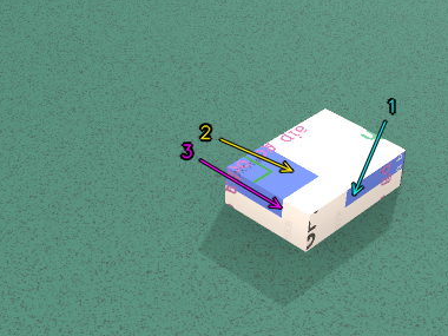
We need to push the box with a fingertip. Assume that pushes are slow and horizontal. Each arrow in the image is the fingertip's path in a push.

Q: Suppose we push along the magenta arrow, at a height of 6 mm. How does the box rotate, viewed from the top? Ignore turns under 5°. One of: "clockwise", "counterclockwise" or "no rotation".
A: counterclockwise

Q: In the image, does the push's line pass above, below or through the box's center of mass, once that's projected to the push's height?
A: Below it

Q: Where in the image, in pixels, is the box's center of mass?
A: (316, 176)

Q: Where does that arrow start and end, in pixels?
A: From (200, 160) to (280, 207)
